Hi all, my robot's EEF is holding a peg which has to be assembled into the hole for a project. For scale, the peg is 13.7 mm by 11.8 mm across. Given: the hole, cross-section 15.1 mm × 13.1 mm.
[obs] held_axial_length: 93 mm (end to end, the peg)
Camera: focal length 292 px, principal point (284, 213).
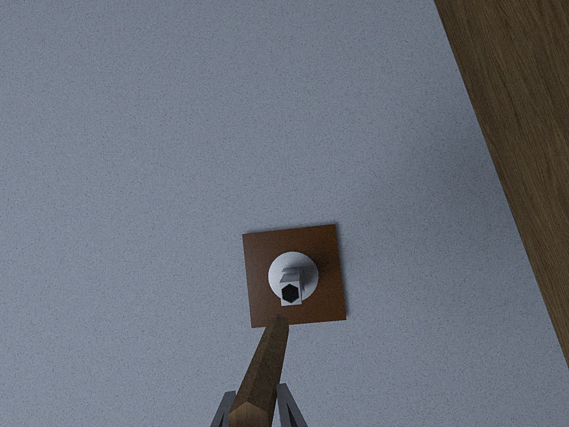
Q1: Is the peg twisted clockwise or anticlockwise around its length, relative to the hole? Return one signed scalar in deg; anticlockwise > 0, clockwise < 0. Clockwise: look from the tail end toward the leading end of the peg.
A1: -1

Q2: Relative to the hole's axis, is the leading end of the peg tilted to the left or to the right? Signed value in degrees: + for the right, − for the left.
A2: 0

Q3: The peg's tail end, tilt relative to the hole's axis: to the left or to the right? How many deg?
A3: 0°

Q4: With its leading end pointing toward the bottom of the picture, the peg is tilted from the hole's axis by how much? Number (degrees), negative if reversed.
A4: +1

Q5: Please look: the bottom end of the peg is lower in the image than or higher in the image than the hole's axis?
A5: lower

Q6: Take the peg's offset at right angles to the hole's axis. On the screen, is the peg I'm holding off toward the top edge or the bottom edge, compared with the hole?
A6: bottom

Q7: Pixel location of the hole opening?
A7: (290, 293)

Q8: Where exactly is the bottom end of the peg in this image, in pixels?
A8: (279, 325)

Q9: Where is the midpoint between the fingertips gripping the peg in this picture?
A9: (256, 393)

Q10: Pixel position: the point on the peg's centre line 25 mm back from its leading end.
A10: (274, 340)

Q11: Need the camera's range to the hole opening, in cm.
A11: 25.1 cm

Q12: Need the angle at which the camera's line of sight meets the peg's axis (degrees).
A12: 18

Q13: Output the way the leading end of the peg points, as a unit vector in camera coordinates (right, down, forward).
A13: [0.08, 0.06, 0.99]

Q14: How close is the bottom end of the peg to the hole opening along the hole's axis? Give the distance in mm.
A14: Unclear when looking along the axis: about 45 to 71 mm. A look from the side would settle it.

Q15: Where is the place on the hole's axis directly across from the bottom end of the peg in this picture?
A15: (284, 317)

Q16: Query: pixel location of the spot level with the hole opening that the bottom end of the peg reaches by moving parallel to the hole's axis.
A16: (286, 298)
